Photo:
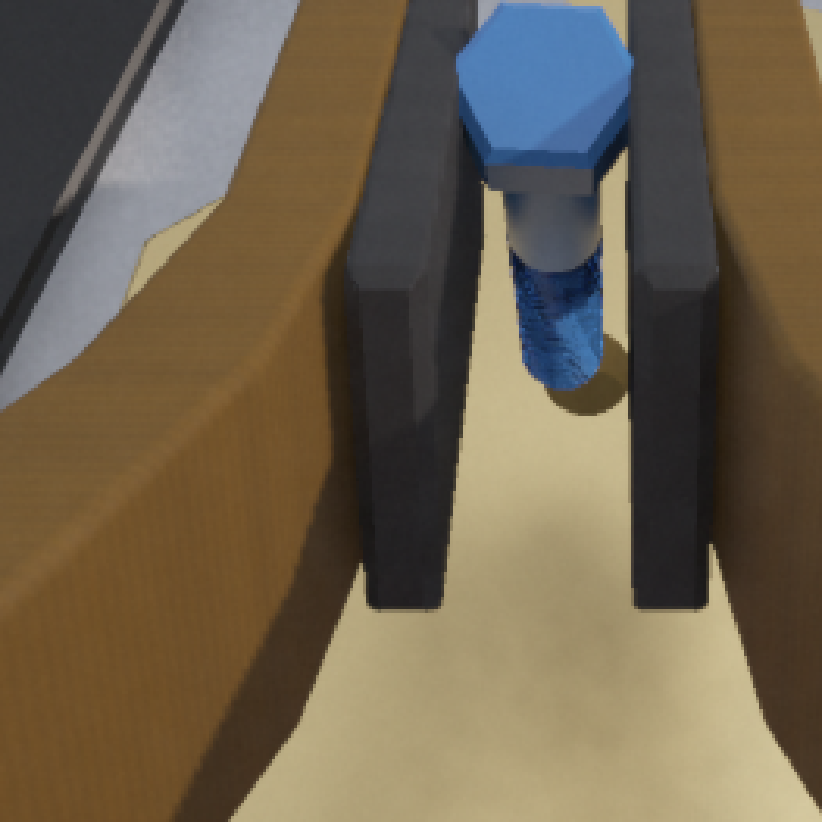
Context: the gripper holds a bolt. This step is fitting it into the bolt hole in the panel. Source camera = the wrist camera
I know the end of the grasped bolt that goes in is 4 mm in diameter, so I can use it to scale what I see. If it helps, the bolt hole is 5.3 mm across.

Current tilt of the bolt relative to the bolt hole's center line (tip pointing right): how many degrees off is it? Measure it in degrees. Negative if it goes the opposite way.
0.2
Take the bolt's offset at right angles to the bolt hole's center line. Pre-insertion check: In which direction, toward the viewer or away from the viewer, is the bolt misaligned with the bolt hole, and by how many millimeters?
Toward the viewer, 6.2 mm
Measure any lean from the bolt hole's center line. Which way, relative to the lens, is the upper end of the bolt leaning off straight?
Toward the lens
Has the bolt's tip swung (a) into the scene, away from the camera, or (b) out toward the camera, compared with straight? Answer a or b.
a
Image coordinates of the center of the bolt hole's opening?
(586, 372)
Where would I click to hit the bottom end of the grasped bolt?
(562, 351)
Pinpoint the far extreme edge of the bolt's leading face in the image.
(561, 312)
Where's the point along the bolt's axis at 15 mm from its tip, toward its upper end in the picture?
(554, 233)
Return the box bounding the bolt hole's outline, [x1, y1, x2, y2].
[541, 329, 632, 415]
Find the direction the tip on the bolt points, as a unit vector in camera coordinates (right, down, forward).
[0.00, 0.49, 0.87]
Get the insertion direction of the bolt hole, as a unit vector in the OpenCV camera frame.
[0.00, 0.55, 0.84]
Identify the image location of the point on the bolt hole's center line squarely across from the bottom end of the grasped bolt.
(583, 234)
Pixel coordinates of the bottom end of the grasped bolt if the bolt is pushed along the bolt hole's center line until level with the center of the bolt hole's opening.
(569, 477)
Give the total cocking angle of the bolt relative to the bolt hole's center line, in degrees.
3.9
